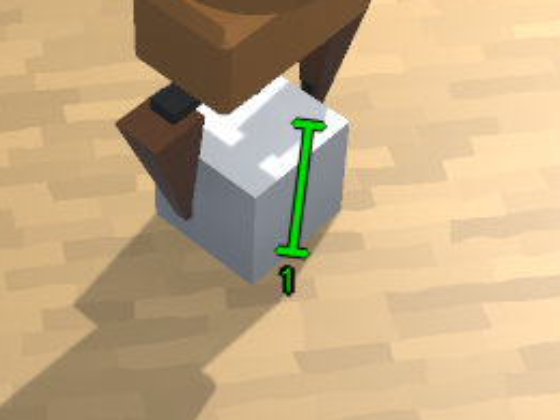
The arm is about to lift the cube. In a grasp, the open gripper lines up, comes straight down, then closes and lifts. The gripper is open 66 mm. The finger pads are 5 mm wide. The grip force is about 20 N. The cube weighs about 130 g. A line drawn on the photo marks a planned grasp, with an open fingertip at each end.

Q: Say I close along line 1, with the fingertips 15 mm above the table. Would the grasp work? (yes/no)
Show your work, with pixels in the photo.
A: Open fingertips: [292, 252] and [309, 124]
Way in: clear.
The fingers overlap it by 37 mm from their tips.
They meet a corner or a slope.
That's too steep for friction to hold.
Answer: no
